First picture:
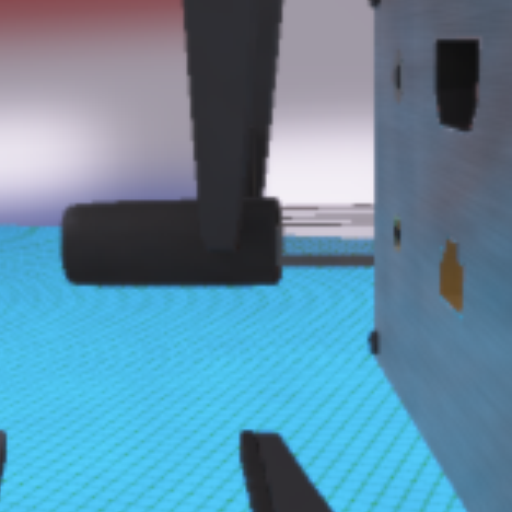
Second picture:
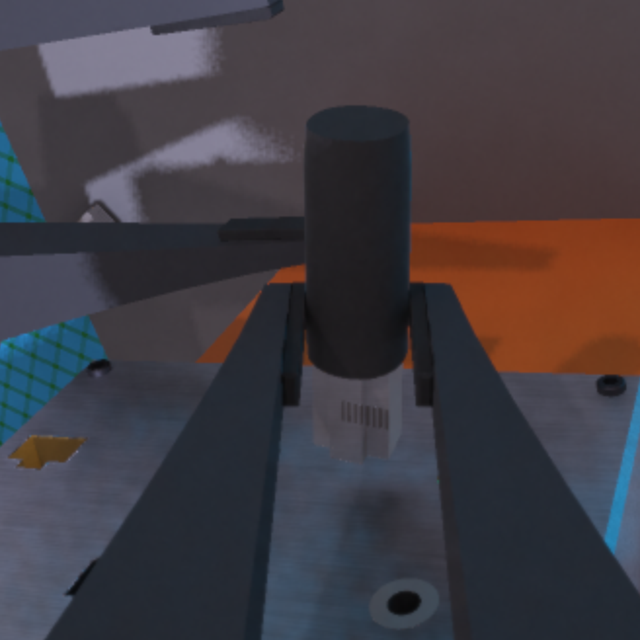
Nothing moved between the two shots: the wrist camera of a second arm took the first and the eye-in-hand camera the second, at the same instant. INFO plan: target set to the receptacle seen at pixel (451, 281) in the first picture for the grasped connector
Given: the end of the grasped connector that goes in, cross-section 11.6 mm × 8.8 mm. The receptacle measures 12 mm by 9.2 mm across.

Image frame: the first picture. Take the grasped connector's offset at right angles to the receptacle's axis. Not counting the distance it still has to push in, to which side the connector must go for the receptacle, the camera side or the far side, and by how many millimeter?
To the camera side, 21.9 mm.
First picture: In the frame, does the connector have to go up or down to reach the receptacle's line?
It has to go down in the frame.
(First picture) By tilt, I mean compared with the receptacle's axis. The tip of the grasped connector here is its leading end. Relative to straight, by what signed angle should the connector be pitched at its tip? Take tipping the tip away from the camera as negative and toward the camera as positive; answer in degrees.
-10°
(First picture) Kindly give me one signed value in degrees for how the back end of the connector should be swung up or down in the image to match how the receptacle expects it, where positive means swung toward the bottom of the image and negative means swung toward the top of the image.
+2°
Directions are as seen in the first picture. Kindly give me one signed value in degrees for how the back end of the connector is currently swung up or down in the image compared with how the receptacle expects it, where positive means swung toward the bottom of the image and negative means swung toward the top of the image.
-2°
